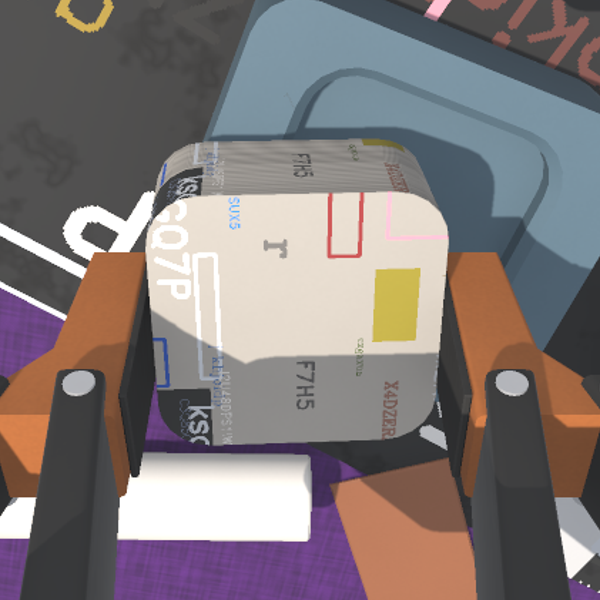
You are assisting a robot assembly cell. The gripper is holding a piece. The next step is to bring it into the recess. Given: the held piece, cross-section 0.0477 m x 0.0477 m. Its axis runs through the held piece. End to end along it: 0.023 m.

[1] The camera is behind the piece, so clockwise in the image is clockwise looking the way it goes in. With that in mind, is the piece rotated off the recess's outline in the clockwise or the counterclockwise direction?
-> It's rotated off in the counterclockwise direction.
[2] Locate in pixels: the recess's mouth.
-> (395, 227)
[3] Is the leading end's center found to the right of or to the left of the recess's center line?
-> left
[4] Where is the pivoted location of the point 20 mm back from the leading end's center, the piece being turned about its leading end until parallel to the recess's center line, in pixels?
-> (291, 314)
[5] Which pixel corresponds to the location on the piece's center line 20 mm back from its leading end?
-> (297, 316)
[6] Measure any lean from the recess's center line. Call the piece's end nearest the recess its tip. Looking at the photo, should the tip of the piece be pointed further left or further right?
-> It should be pointed further right.
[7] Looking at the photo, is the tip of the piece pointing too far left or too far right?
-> It's pointing too far left.
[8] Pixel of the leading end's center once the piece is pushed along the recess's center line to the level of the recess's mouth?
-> (291, 249)
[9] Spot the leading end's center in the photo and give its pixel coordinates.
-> (291, 261)
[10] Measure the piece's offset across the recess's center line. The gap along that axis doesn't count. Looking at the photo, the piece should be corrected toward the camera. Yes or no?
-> Yes
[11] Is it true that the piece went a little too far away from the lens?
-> Yes
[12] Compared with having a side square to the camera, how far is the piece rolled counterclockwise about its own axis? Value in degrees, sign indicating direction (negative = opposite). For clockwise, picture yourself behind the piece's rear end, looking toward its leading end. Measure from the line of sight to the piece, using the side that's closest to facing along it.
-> -5
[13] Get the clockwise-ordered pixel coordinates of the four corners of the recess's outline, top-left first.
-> (325, 63), (570, 158), (454, 366), (231, 290)
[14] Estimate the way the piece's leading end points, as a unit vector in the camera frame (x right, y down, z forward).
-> [-0.05, -0.46, 0.89]
